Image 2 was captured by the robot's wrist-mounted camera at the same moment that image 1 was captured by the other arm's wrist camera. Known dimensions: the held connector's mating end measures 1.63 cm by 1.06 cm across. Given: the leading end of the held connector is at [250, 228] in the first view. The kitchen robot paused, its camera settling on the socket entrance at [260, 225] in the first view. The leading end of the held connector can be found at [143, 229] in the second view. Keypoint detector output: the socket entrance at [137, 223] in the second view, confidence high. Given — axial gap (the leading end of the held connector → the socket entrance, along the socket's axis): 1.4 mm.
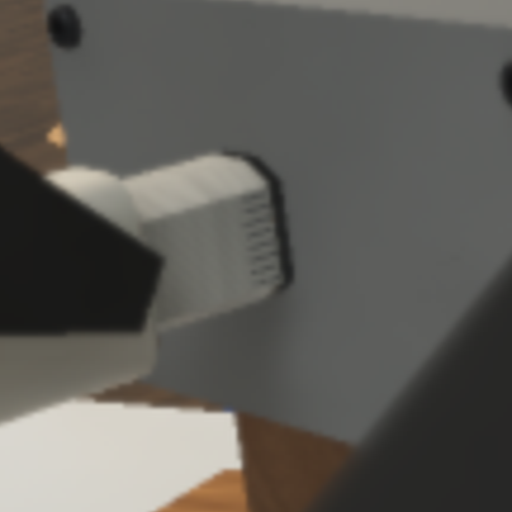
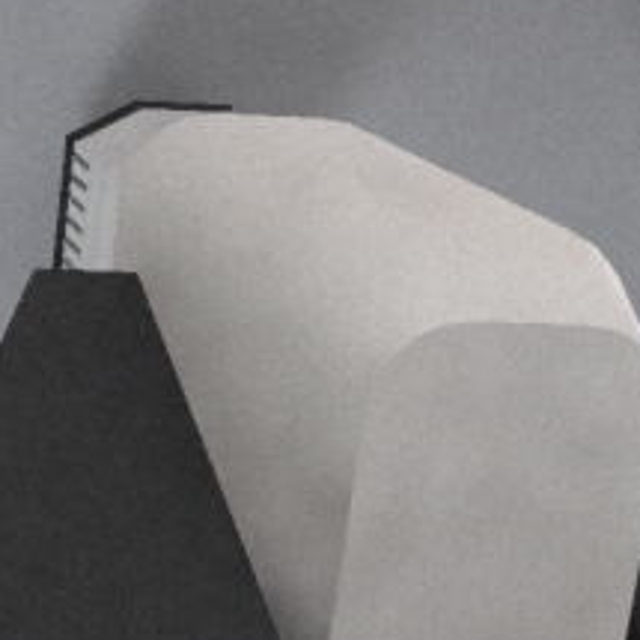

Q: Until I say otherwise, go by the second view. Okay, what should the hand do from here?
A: It's lined up and straight, so push it straight in.
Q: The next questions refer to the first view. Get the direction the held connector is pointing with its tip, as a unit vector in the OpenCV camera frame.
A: [0.70, -0.20, 0.68]
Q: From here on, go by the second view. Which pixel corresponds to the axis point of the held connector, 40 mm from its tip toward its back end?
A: [425, 477]
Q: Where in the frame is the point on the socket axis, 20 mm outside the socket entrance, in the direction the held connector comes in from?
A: [244, 317]
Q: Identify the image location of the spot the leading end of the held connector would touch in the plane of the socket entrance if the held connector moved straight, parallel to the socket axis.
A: [137, 223]
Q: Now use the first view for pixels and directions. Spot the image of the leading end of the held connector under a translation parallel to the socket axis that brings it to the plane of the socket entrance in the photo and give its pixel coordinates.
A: [260, 225]
